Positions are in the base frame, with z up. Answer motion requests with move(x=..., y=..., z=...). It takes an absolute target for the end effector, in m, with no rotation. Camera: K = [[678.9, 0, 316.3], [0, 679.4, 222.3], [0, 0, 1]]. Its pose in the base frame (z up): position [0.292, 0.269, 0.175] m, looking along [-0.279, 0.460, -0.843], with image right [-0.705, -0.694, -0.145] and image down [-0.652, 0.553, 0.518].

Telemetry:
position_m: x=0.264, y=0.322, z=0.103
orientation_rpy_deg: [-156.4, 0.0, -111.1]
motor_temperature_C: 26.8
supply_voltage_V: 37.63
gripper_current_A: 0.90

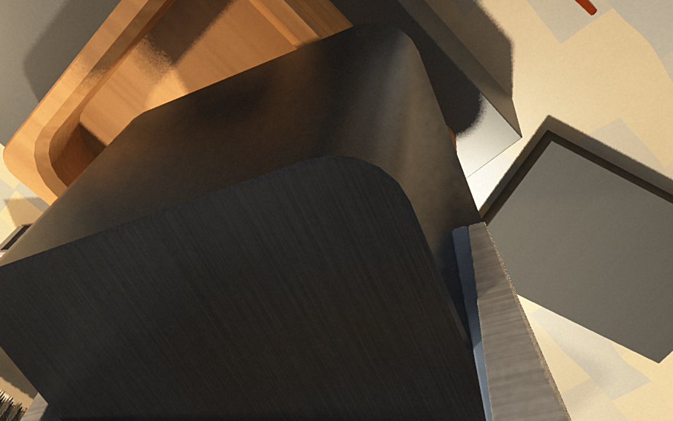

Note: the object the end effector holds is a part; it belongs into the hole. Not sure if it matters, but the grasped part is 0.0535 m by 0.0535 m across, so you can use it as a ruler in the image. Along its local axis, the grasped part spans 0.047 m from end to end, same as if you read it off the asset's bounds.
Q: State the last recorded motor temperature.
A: 26.8 C

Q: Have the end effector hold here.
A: move(x=0.264, y=0.322, z=0.103)

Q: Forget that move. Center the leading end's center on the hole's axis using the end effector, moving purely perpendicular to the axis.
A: move(x=0.278, y=0.336, z=0.103)
